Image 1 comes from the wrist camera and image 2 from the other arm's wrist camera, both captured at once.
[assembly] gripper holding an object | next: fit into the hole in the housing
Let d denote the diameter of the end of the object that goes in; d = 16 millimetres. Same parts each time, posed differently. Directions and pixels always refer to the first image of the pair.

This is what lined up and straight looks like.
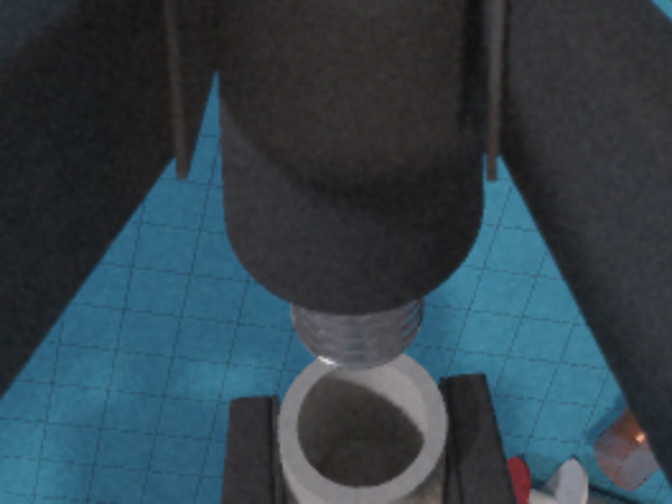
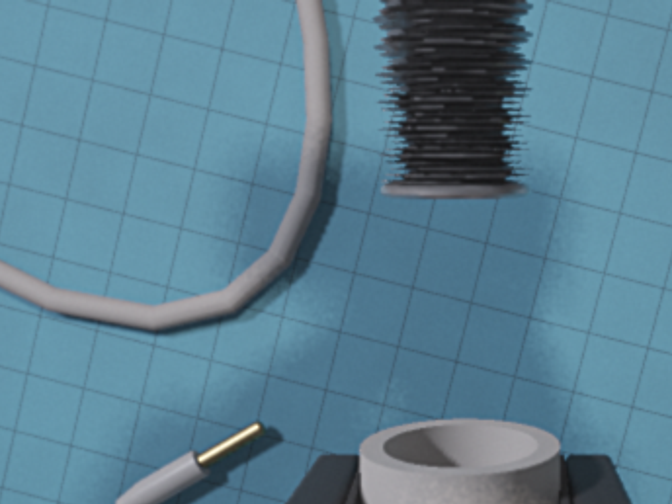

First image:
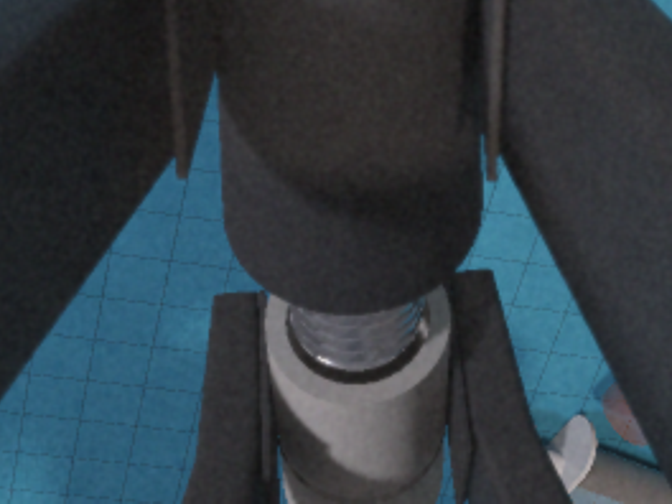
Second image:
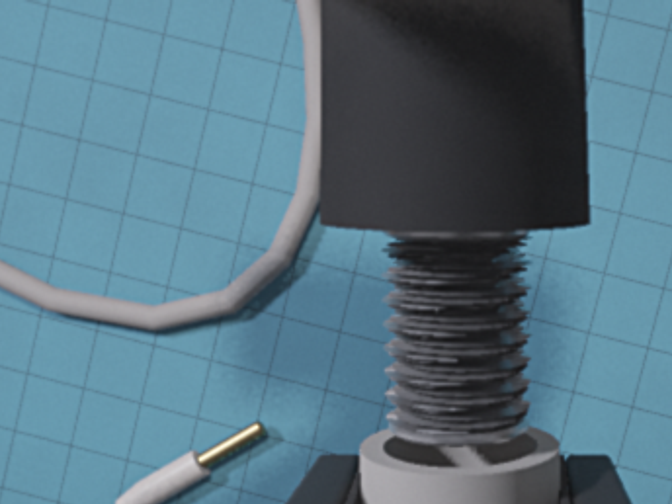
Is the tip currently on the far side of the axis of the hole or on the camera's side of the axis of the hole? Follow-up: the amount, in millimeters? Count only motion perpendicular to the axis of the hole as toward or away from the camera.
camera's side, 0.4 mm

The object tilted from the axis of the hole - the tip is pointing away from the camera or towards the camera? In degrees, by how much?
0°

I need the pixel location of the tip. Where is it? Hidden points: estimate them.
(357, 311)

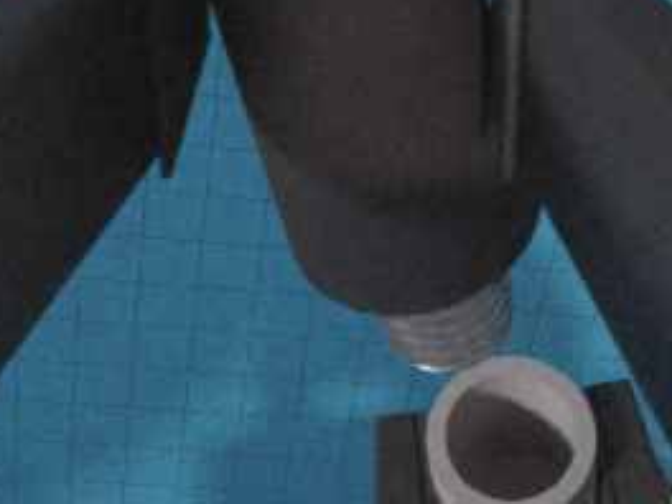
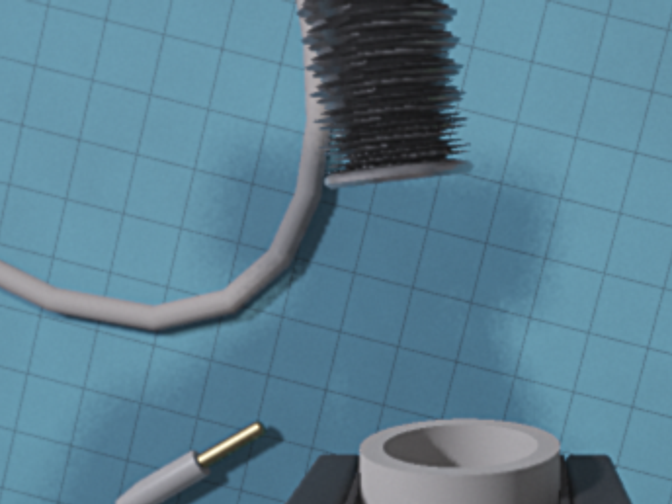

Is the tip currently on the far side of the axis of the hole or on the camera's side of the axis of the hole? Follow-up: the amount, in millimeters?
far side, 0.8 mm

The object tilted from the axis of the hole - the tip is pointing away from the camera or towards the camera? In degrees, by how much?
towards, 1°

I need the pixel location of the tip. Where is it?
(450, 313)
